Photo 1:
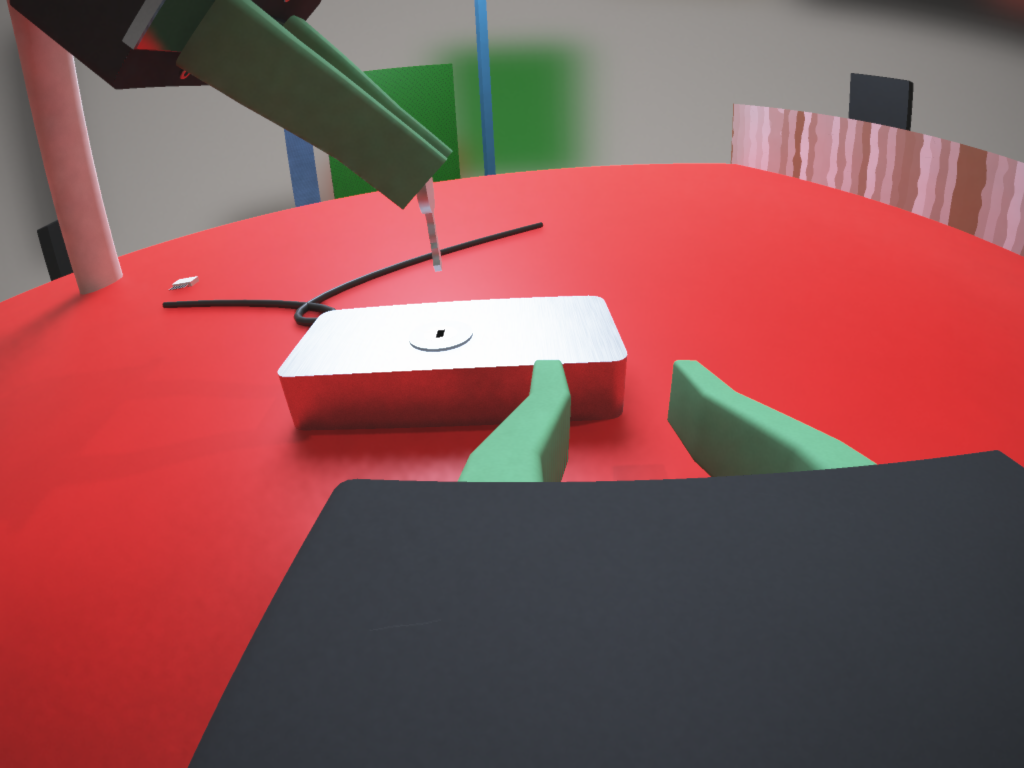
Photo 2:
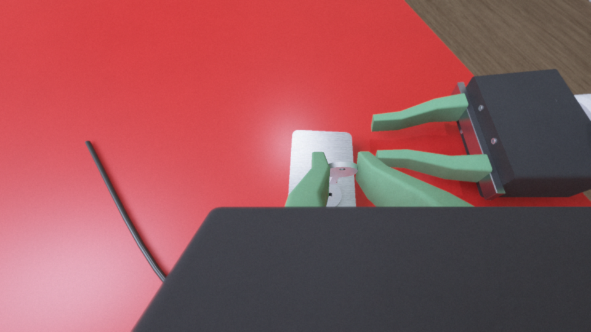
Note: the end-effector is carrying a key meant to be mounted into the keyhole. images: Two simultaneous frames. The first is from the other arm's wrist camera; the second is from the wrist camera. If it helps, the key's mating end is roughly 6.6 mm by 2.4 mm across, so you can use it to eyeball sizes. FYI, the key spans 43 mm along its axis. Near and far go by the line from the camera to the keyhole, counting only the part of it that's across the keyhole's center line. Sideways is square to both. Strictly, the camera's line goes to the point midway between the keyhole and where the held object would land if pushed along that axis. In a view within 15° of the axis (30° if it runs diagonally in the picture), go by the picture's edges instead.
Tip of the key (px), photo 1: [438, 270]
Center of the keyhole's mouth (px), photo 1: [440, 333]
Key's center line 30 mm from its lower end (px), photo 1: [425, 187]
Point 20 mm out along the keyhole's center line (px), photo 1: [434, 283]
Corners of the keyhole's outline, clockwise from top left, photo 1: [437, 329], [445, 329], [443, 337], [435, 338]
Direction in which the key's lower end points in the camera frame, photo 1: [0.10, 0.85, 0.52]
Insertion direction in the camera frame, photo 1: [0.04, 0.86, 0.52]
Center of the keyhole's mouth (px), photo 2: [328, 194]
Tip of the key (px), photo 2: [332, 183]
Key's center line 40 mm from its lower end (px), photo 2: [342, 166]
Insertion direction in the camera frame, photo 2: [0.00, 0.41, 0.91]
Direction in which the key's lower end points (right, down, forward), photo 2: [0.00, 0.36, 0.93]
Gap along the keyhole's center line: 24.9 mm
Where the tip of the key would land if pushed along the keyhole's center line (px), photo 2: [328, 192]
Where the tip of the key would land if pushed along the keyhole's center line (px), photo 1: [446, 333]

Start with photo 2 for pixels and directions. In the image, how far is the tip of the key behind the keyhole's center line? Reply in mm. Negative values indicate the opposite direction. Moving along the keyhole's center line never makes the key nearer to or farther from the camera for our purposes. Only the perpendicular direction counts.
2.1

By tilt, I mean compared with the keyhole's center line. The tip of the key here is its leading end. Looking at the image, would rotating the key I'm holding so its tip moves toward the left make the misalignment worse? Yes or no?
Yes

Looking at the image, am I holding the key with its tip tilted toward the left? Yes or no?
Yes

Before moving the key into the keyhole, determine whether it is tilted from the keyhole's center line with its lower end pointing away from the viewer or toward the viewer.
Away

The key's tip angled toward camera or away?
away
